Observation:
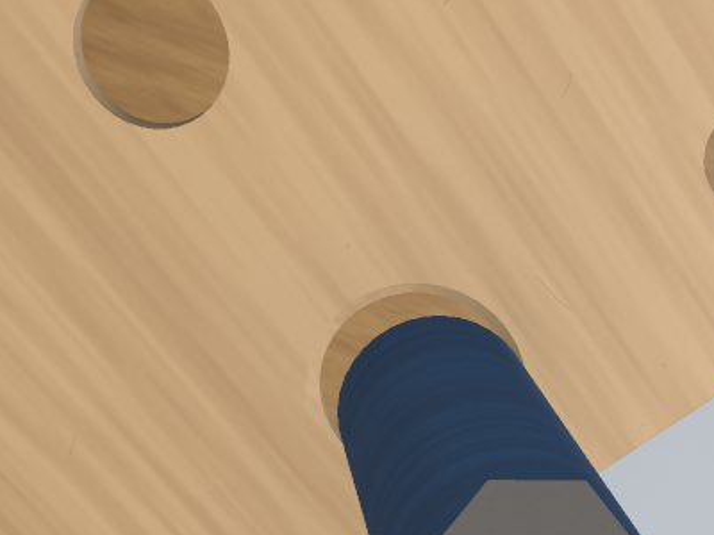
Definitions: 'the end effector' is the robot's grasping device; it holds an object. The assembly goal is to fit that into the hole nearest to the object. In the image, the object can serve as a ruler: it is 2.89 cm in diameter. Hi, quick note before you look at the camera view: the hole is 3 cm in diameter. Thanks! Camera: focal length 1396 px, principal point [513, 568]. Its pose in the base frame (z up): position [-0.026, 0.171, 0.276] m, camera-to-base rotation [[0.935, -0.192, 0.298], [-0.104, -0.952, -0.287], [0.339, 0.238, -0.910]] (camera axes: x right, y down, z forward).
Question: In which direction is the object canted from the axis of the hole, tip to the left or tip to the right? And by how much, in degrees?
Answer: 8.7° left
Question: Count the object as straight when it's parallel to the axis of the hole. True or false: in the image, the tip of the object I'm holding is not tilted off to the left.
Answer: False
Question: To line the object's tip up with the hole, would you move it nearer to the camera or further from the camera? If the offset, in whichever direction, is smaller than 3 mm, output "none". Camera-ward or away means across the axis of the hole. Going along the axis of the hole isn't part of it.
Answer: none
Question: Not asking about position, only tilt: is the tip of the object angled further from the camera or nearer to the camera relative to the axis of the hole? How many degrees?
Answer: 0.3° further
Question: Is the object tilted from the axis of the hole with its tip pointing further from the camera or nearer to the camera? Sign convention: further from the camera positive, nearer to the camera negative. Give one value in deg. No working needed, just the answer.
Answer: +0.3
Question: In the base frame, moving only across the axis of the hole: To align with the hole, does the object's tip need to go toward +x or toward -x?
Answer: -x
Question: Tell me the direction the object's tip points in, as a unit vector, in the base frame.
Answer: [0.15, 0.19, -0.97]
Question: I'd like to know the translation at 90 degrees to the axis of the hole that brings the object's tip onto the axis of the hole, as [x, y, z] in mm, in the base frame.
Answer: [-2.4, -0.1, -0.8]
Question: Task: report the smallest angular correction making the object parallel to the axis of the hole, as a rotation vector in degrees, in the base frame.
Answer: [0, -9, -2]
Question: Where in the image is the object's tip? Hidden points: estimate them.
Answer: [433, 406]
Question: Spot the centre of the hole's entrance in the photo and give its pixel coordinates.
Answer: [416, 391]
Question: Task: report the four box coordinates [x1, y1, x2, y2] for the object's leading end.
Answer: [349, 325, 514, 483]
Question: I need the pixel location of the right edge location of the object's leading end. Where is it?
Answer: [514, 402]
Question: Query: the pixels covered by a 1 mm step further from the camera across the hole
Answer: 6.2
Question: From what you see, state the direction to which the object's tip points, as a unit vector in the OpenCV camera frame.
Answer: [-0.21, -0.44, 0.87]
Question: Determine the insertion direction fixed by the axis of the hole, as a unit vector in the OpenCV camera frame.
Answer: [-0.06, -0.45, 0.89]
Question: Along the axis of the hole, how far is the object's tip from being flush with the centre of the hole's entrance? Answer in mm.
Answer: 8 mm
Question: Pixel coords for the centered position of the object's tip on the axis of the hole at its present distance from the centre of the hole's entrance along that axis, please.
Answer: [416, 408]
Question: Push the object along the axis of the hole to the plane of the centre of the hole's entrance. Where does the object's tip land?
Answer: [432, 389]
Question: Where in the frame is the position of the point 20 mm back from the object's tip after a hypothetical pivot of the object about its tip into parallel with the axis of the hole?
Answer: [434, 457]
